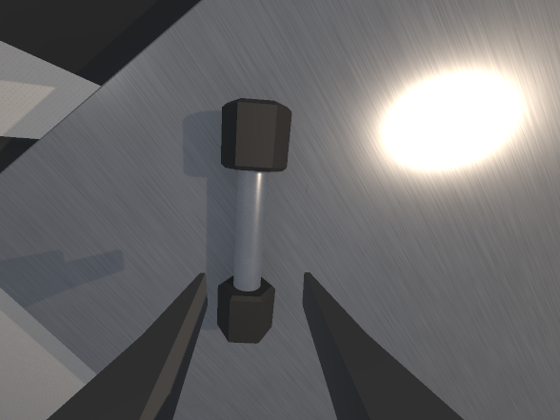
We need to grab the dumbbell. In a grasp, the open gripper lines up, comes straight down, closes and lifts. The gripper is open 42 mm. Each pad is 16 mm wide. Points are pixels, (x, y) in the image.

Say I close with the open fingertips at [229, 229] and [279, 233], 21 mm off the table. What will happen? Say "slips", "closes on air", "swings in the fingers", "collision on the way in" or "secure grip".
secure grip
